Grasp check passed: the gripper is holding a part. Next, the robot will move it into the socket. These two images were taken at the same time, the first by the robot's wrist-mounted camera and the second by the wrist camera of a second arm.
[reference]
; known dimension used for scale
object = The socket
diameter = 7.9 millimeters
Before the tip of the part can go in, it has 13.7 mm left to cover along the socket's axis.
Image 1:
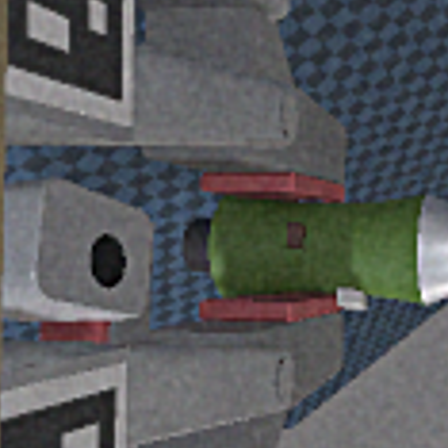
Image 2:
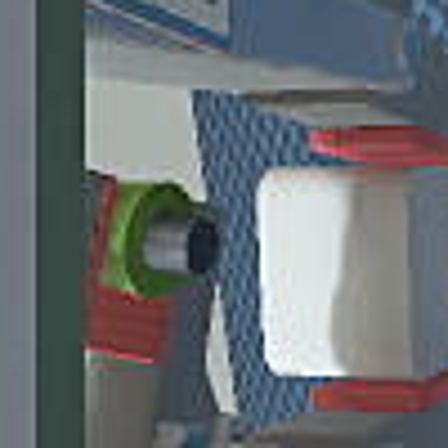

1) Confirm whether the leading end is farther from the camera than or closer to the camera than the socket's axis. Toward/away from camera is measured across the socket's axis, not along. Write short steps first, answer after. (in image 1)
Image 1: leading end at [194, 245], socket at [108, 261]
Image 2: leading end at [202, 247], socket at [292, 252]
Let g be the gap along the axis, d the offset away from image 1's camera, and s the offset downward in image 1
s ≈ -1.5 mm
In image 1 it looks 11.3 mm out along the axis: 0.79 g + 0.61 d = 11.3
In image 2 it looks -0.6 mm across the axis (down is positive): -0.99 d - 0.15 s = -0.6
Solving: g = 13.7 mm, d = 0.8 mm
=> Farther

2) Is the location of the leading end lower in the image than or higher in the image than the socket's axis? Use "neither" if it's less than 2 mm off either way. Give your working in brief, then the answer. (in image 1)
Leading end at [194, 245], socket at [108, 261]
Gap along the axis ≈ 13.7 mm
Pushed straight in, it lands at [111, 250]
Its miss has a component of 10.2 px up in the image
Scale that way ≈ 6.89 px/mm
Offset = 10.2 / 6.89 = 1.5 mm
=> neither

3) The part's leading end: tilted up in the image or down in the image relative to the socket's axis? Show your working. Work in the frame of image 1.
Leading end at [194, 245]
30 mm back along its center line: [401, 248]
If it were straight, that would be at [393, 233]
The difference has a component of 16.6 px down in the image
At about 7.44 px/mm, that's 16.6 / 7.44 = 2.2 mm
Its rear end leans asin(2.2 / 30) = 4° that way, so its leading end points up in the image
=> Up

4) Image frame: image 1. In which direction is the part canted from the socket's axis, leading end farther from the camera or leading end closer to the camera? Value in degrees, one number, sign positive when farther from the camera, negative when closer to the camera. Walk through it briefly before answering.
If it were straight, the part would be seen about 57° from end-on
It's seen about 65° from end-on
Its rear end leans 65 - 57 = 8° farther from the camera, so its leading end points closer to the camera
=> -8
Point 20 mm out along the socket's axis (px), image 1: [231, 253]
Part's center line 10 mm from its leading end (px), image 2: [132, 235]
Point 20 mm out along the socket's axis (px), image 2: [150, 251]
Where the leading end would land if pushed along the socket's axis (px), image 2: [299, 247]
